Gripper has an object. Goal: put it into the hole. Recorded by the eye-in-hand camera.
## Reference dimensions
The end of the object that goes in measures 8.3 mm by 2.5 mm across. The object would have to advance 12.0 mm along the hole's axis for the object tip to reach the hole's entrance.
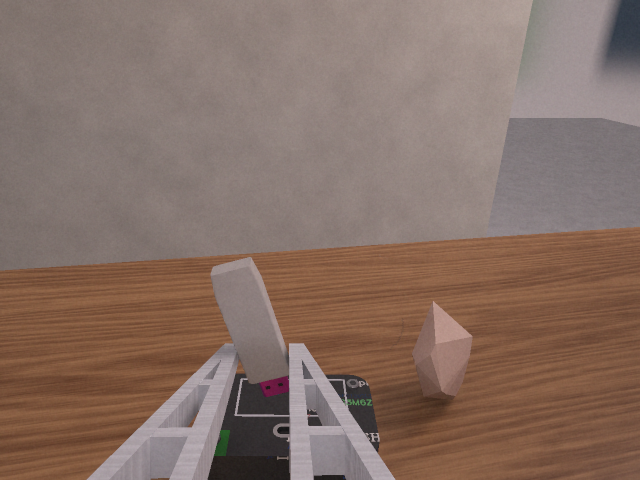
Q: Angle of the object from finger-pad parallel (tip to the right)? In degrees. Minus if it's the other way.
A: 16.8

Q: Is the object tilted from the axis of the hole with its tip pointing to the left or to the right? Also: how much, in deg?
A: 16.8° right

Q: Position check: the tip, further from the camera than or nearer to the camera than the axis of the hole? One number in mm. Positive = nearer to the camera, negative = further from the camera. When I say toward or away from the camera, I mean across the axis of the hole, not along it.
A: -3

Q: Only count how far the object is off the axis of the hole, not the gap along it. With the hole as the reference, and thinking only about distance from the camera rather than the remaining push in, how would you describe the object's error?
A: Further from the camera than the target

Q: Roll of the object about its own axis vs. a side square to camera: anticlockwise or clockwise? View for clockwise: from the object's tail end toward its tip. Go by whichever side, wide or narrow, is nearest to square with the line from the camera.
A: Clockwise

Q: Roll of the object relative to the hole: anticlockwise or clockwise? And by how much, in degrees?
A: 1.2° anticlockwise
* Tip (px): (277, 392)
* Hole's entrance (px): (291, 430)
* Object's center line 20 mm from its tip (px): (256, 335)
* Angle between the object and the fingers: 73.1°
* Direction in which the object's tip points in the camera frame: [0.25, 0.89, 0.38]
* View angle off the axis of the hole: 44.1°
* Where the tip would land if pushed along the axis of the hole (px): (277, 423)
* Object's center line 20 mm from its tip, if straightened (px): (278, 333)
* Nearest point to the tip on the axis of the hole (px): (292, 398)
